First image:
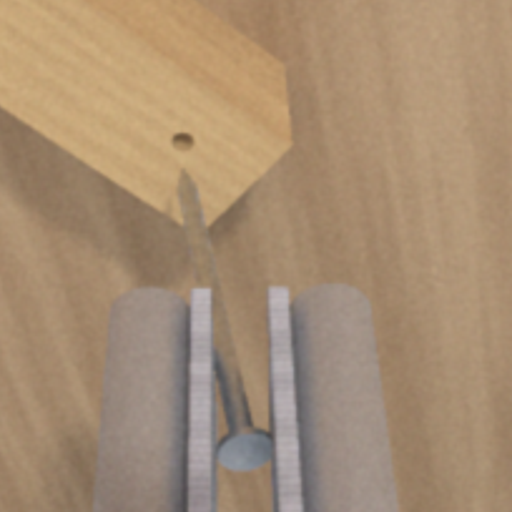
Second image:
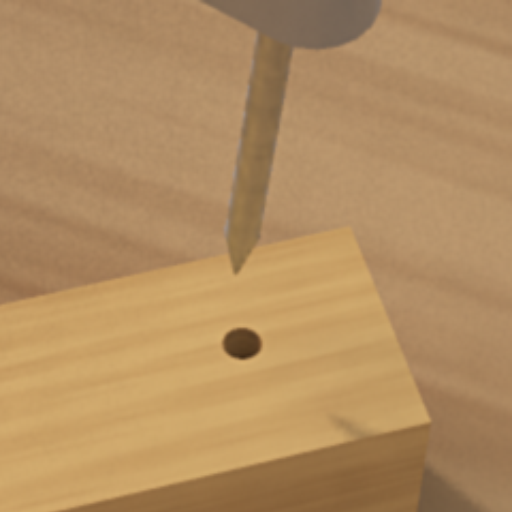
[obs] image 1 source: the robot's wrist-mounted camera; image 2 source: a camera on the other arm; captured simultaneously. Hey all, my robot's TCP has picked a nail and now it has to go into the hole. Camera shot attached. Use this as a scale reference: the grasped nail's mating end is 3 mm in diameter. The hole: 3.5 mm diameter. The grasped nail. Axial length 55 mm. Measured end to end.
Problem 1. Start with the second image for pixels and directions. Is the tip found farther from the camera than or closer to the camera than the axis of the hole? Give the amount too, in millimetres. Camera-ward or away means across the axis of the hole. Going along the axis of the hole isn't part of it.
0.7 mm farther
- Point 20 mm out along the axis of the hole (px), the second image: (248, 187)
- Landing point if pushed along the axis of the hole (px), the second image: (233, 337)
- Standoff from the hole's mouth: 8.6 mm
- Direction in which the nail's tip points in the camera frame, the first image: [-0.18, -0.48, 0.86]
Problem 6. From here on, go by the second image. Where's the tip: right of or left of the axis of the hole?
Left
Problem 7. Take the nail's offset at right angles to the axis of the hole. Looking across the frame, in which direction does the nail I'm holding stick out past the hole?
To the left.
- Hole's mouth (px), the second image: (242, 343)
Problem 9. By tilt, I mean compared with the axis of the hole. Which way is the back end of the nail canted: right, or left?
It's canted right.
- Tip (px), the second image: (235, 273)
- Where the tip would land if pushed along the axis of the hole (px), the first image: (183, 136)
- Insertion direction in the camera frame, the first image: [-0.03, -0.46, 0.89]
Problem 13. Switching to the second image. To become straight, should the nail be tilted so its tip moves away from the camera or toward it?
It should be tilted so its tip moves away from the camera.
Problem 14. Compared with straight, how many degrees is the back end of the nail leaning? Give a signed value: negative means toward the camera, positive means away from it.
+6°
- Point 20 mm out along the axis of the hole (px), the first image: (180, 222)
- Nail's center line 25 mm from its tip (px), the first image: (207, 282)
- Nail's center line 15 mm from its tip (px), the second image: (258, 135)
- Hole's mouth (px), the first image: (182, 142)
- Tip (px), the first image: (182, 169)
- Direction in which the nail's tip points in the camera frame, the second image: [-0.11, 0.54, 0.83]
